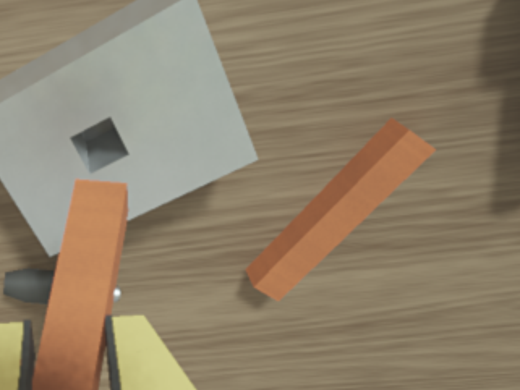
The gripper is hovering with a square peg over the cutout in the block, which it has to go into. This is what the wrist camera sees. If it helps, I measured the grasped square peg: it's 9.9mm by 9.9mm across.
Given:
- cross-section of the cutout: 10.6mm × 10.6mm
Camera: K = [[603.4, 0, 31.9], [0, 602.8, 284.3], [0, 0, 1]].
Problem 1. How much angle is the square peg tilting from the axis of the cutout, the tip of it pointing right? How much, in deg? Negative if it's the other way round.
16

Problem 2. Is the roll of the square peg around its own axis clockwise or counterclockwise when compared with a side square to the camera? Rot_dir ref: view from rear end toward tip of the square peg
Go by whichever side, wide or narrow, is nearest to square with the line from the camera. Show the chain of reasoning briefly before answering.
Across its tip, its midline runs from [78, 193] to [127, 197]
Square to the camera, that would run from [77, 191] to [127, 199]
So it's rolled about 9° counterclockwise
So: Counterclockwise

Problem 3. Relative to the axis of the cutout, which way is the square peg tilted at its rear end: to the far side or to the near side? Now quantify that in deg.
Far side, 31°

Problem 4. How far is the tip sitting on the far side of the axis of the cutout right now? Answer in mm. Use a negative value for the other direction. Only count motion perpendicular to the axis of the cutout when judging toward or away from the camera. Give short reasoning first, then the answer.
Tip at [102, 195], cutout at [99, 146]
Gap along the axis ≈ 29.3 mm
Pushed straight in, it lands at [94, 142]
Its miss has a component of 4.8 px to the near side
Scale that way ≈ 4.02 px/mm
Offset = 4.8 / 4.02 = 1.2 mm
So: -1.2

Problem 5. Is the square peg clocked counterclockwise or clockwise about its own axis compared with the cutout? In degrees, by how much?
Clockwise, 24°

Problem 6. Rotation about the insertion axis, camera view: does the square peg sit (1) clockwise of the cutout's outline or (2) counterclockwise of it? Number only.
1

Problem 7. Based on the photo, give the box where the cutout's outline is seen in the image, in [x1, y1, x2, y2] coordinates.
[69, 116, 129, 174]

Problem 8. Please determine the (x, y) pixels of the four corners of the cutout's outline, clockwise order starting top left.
[69, 137], [110, 116], [129, 154], [89, 174]

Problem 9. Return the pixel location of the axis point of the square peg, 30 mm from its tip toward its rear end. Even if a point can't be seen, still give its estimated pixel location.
[75, 337]

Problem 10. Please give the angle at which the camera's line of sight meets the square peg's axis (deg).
58°

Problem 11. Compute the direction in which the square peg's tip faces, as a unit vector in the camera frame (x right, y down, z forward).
[0.20, -0.90, 0.39]

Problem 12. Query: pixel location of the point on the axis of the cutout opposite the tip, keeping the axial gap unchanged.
[108, 199]

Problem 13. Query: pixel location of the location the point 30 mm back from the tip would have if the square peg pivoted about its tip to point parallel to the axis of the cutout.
[115, 278]
